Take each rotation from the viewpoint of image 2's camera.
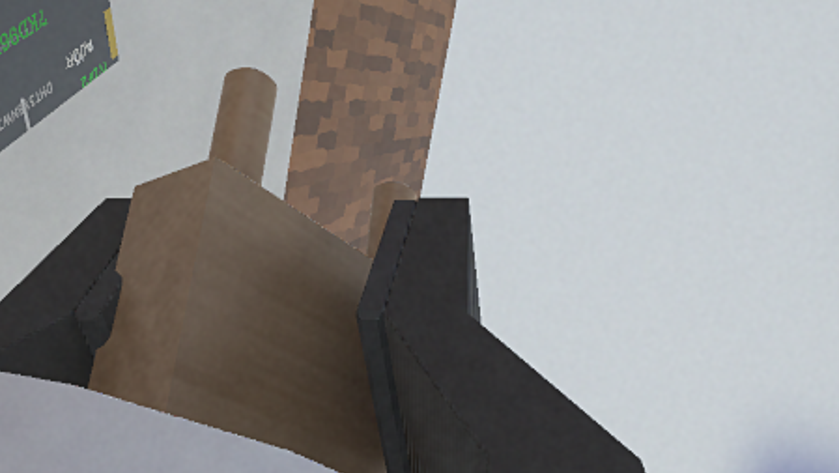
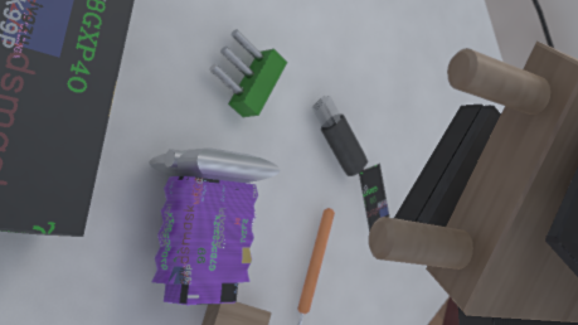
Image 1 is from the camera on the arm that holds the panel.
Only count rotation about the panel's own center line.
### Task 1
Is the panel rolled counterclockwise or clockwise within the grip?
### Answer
clockwise
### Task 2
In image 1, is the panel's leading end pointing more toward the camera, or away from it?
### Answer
away
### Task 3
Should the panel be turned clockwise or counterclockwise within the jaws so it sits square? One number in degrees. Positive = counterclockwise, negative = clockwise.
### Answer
27
